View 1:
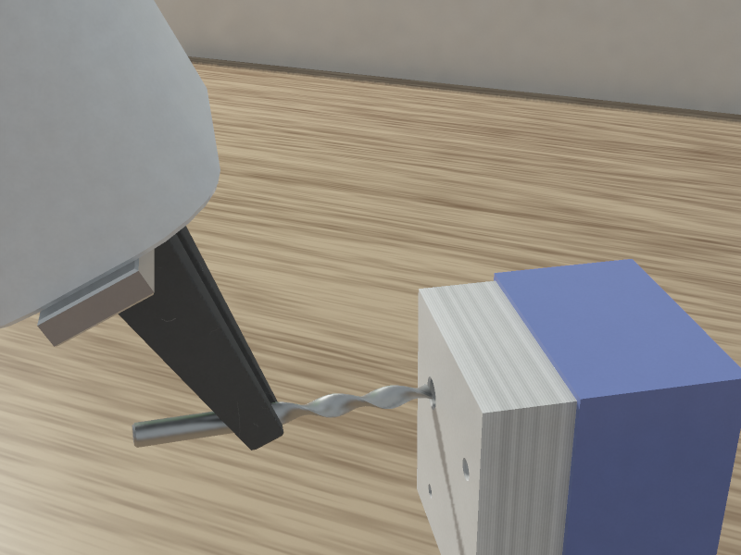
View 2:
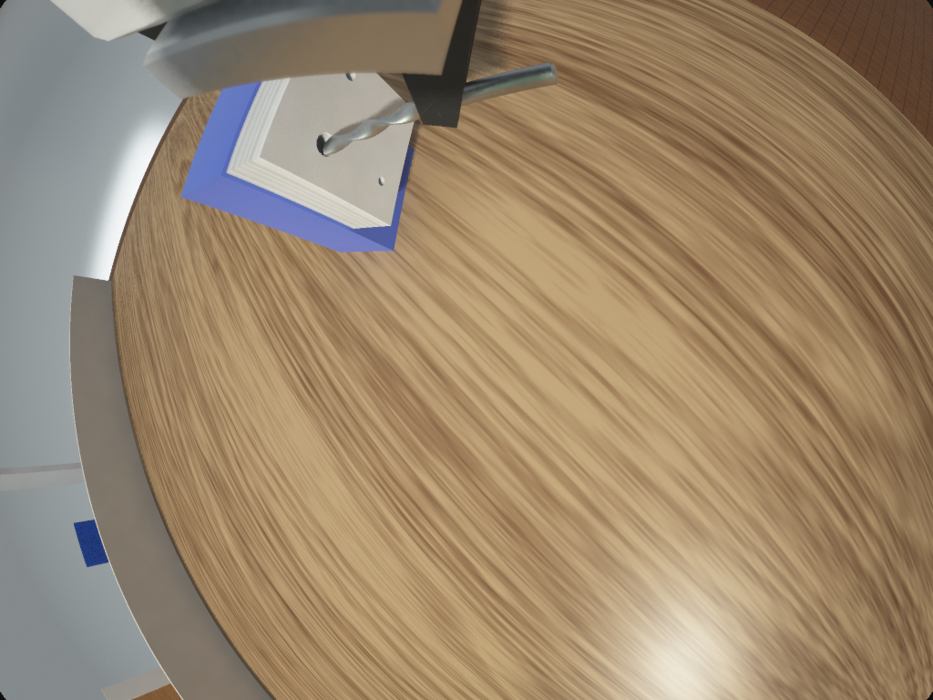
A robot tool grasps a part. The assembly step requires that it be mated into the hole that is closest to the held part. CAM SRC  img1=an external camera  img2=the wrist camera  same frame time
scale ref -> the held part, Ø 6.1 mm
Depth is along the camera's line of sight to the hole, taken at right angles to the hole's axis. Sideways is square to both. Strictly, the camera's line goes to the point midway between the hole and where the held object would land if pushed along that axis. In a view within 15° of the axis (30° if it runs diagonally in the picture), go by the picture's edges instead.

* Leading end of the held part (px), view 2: [326, 148]
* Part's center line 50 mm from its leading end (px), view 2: [458, 96]
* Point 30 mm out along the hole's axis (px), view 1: [318, 407]

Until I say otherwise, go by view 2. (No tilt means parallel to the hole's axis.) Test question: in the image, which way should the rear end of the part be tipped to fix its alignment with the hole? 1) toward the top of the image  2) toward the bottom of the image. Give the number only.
2
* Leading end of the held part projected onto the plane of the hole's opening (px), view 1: [430, 391]
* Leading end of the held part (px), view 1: [428, 391]
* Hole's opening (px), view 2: [326, 144]
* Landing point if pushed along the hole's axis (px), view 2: [325, 148]
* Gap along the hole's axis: 0.001 m
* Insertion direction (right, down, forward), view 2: [-0.90, -0.14, 0.40]
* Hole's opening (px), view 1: [431, 393]
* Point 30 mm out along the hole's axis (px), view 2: [397, 125]
